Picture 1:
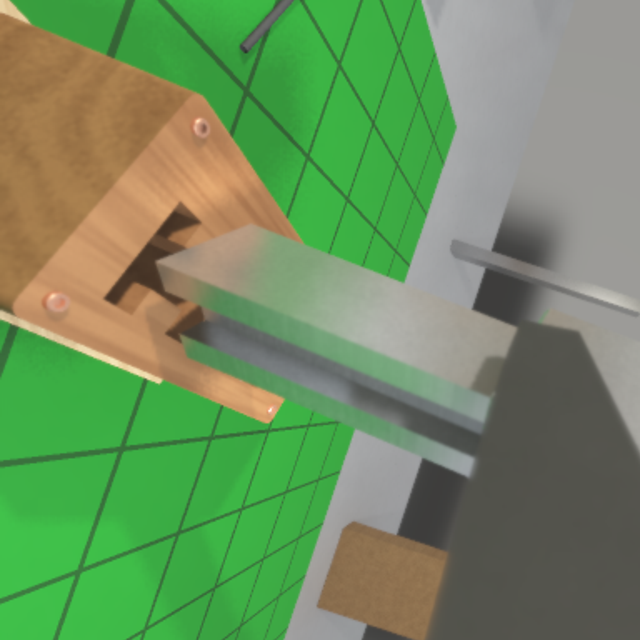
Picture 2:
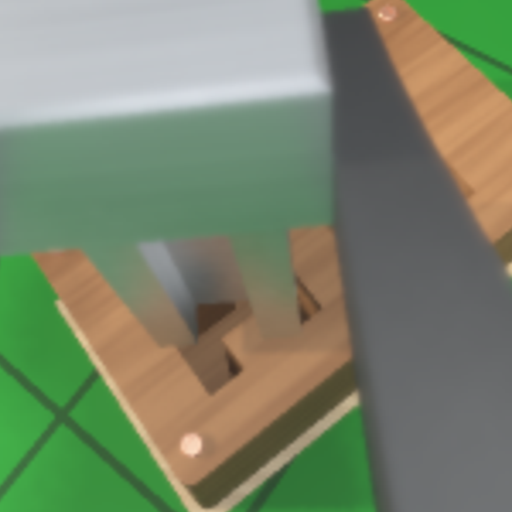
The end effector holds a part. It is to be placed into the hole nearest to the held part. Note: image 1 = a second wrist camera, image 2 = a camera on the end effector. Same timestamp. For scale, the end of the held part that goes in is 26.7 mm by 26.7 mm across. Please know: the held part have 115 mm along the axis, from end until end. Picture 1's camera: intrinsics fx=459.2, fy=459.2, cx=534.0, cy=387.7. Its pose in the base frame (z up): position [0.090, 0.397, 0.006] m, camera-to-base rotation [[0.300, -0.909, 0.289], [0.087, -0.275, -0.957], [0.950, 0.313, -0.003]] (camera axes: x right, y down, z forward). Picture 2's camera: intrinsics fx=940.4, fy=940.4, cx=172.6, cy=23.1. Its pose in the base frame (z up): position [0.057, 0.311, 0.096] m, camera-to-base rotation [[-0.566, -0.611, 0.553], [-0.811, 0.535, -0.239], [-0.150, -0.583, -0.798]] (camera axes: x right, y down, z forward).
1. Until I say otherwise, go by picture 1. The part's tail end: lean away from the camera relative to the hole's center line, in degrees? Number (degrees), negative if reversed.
-3.4
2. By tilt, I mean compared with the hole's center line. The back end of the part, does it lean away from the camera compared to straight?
No
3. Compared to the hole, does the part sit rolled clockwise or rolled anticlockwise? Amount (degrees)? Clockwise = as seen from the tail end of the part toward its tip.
32.8° clockwise
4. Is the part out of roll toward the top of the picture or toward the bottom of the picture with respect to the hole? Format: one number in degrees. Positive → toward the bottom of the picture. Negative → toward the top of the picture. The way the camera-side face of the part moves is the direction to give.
-32.8
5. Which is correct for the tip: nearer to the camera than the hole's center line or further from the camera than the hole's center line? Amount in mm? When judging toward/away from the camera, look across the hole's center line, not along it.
2 mm further
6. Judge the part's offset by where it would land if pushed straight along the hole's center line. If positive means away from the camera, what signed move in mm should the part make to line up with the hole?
-2 mm
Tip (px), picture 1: (217, 288)
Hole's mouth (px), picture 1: (183, 279)
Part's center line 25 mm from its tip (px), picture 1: (304, 324)
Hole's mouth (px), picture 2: (224, 294)
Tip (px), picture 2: (225, 271)
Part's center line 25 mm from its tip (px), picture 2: (210, 231)
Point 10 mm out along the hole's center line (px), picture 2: (221, 279)
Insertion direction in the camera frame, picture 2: [0.10, 0.53, 0.84]
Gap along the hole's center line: 8 mm
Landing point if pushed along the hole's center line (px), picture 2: (227, 282)
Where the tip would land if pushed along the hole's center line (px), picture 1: (191, 277)
